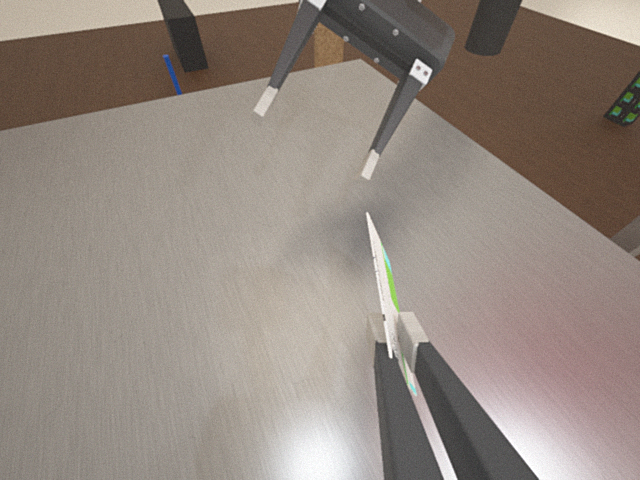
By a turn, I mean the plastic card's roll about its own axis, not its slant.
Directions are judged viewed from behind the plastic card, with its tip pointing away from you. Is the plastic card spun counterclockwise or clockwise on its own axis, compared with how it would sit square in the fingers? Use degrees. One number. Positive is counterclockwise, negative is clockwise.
24

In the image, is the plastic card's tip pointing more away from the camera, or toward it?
away

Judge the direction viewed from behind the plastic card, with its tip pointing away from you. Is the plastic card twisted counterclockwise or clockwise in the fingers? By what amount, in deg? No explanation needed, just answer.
counterclockwise, 24 degrees

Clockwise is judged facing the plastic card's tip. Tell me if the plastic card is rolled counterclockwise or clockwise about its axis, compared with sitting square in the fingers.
clockwise

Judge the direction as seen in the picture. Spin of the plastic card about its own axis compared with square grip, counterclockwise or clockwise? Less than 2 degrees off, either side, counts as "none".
counterclockwise
